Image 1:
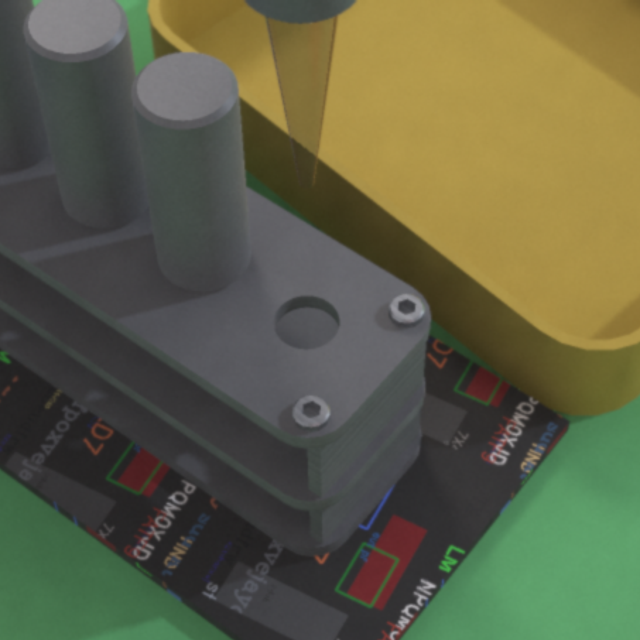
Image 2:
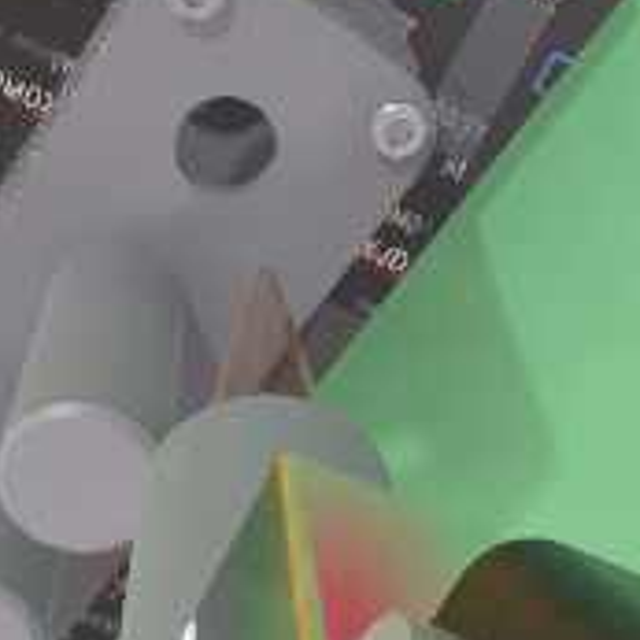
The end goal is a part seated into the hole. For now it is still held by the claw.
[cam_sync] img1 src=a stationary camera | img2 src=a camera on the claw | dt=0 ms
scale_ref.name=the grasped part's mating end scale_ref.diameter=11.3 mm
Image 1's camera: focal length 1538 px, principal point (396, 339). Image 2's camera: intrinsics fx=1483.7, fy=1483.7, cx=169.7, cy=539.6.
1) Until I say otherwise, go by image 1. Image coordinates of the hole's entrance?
(306, 322)
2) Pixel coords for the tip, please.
(306, 183)
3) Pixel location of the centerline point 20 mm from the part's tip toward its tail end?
(304, 92)
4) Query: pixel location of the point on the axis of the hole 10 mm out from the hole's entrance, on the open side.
(305, 288)
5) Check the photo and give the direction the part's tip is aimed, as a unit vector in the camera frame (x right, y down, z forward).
[-0.03, 0.58, 0.82]
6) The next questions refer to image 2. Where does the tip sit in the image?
(265, 278)
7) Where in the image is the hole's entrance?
(225, 147)
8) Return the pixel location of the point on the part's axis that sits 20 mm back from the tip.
(265, 371)
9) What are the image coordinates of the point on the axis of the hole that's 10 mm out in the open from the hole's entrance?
(223, 174)
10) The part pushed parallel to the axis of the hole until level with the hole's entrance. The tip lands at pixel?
(264, 137)
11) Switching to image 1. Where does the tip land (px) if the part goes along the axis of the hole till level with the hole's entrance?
(311, 343)
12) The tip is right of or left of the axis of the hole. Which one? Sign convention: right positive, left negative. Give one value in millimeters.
0.7
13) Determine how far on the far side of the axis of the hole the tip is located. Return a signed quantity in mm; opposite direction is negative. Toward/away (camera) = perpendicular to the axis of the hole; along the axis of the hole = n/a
-4.7
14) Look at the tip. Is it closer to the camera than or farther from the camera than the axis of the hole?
closer
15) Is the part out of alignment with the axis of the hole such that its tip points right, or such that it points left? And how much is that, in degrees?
0 degrees
